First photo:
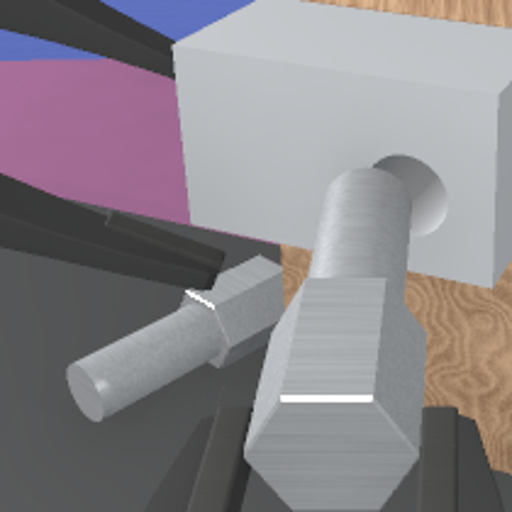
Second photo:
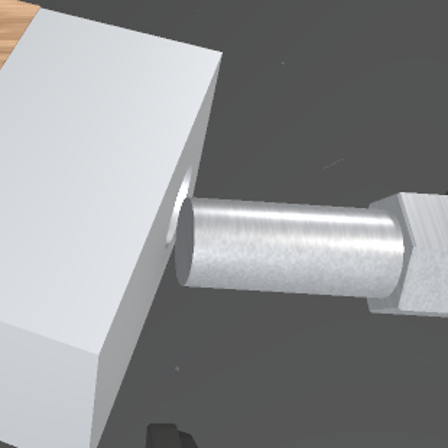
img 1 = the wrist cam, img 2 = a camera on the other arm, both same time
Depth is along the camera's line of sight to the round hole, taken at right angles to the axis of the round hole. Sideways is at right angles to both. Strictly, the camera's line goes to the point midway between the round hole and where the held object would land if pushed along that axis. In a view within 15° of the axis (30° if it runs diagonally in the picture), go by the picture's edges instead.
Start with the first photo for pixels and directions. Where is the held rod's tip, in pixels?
(368, 205)
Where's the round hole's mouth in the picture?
(406, 195)
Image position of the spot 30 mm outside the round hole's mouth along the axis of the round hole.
(343, 263)
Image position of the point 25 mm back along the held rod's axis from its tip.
(358, 274)
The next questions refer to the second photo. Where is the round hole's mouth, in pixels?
(179, 205)
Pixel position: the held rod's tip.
(184, 241)
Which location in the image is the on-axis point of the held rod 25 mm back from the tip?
(302, 248)
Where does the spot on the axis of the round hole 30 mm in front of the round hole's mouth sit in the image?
(320, 247)
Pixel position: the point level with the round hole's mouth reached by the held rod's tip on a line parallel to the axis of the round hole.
(168, 236)
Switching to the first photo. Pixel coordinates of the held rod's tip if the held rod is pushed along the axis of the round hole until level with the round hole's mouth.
(375, 198)
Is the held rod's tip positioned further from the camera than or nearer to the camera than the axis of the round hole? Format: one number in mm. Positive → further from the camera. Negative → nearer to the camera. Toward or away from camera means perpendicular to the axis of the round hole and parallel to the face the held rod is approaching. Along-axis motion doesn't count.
6.2
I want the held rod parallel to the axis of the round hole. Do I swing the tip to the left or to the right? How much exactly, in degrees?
19 degrees right
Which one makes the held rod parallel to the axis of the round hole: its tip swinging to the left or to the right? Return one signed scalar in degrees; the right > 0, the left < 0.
19
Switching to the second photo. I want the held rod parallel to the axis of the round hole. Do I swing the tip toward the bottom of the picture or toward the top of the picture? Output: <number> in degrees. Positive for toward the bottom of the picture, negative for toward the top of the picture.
-13
